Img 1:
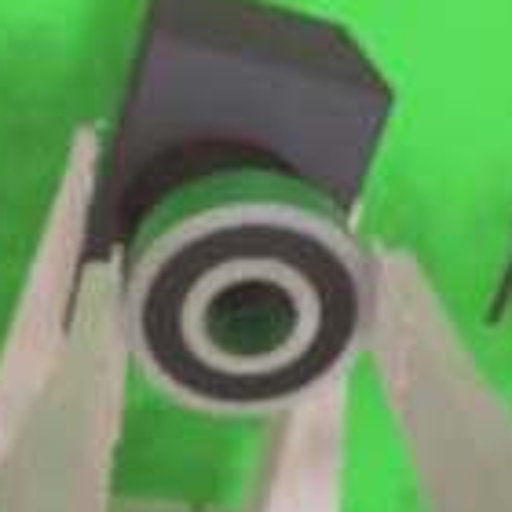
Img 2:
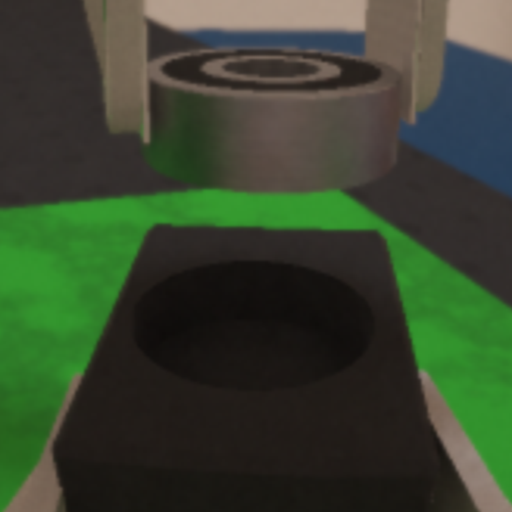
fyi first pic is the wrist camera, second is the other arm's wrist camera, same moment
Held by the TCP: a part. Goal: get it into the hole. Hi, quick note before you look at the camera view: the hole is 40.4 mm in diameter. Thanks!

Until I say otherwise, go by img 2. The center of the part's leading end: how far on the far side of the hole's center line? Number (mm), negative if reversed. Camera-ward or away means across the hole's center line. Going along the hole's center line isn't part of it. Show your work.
Img 2: leading end at (269, 149), hole at (252, 316)
Img 1: leading end at (243, 277), hole at (216, 229)
Let g be the gap along the axis, d the offset away from img 2's camera, and s the offset to the right in img 2
s ≈ 2.2 mm
In img 2 it looks 26.1 mm out along the axis: 0.85 g + 0.53 d - 0.01 s = 26.1
In img 1 it looks 8.6 mm out along the axis: 0.47 g - 0.84 d + 0.28 s = 8.6
Solving: g = 27.2 mm, d = 5.7 mm
=> 5.7
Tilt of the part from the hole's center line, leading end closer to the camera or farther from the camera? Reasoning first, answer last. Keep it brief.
If it were straight, the part would be seen about 71° from end-on
It's seen about 73° from end-on
Its rear end leans 73 - 71 = 2° farther from the camera, so its leading end points closer to the camera
=> closer
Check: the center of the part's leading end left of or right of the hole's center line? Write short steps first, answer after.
Leading end at (269, 149), hole at (252, 316)
Gap along the axis ≈ 27.2 mm
Pushed straight in, it lands at (266, 299)
Its miss has a component of 13.2 px right
Scale that way ≈ 5.95 px/mm
Offset = 13.2 / 5.95 = 2.2 mm
=> right
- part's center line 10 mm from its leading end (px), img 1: (249, 308)
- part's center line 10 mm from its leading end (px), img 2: (271, 87)
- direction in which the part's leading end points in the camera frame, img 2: [0.00, 0.95, 0.31]
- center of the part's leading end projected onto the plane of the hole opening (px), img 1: (235, 207)
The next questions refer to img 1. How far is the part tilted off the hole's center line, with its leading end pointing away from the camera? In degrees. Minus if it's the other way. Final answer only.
1
